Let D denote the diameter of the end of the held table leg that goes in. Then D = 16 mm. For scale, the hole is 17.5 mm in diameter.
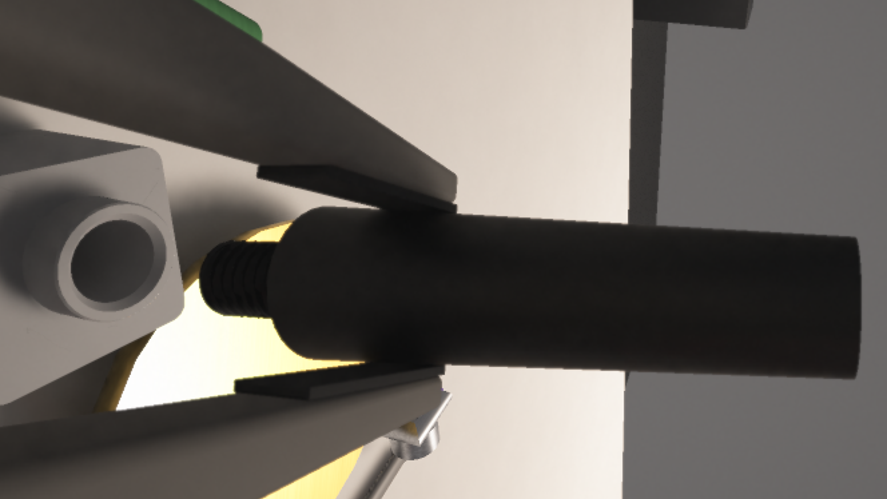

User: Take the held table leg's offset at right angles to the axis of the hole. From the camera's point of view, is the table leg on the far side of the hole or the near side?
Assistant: The far side

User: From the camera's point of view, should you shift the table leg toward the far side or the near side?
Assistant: The near side

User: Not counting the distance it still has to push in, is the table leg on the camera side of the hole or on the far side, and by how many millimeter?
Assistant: On the far side, 3.1 mm.

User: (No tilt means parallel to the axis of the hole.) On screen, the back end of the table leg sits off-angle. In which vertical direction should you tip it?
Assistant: Down

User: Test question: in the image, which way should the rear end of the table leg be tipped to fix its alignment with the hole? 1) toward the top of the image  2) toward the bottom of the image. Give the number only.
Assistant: 2

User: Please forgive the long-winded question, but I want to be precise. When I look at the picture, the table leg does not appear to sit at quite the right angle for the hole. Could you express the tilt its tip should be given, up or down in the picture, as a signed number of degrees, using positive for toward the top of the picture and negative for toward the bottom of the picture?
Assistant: +7°

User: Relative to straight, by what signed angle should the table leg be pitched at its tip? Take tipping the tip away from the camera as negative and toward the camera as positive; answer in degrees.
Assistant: +6°

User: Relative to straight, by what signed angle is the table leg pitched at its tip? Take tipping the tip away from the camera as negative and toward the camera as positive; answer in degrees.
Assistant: -6°

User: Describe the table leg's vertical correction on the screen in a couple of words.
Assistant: Move it down

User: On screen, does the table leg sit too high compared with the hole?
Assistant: Yes

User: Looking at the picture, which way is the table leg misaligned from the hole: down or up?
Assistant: Up
